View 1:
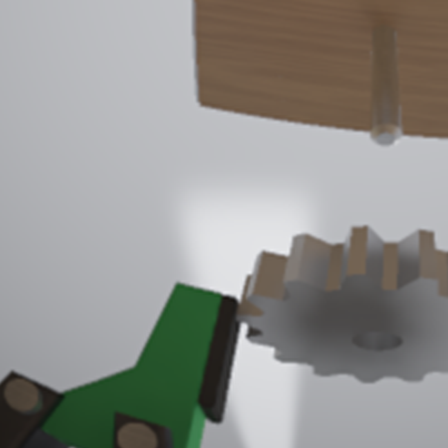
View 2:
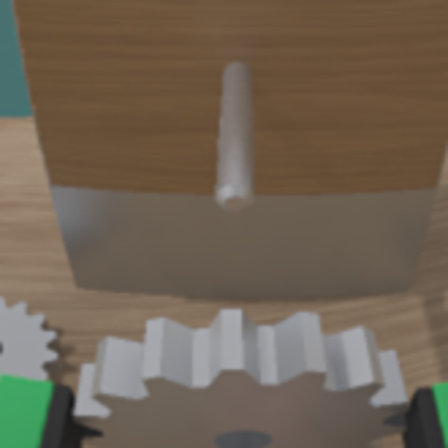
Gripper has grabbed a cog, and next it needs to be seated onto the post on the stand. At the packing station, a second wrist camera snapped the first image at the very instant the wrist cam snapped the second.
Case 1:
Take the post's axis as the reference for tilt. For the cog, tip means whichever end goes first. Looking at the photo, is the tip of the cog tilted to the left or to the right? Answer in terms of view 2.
To the left.
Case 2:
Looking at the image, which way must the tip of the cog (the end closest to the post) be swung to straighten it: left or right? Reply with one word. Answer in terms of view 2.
right
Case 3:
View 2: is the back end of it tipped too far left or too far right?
right
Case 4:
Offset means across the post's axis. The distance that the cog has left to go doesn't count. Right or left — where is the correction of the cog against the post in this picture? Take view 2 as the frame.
Left
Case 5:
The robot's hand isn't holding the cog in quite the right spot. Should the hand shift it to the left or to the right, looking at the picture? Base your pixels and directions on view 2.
It should shift it to the left.
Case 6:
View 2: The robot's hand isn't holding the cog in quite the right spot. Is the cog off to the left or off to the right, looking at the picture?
It's off to the right.
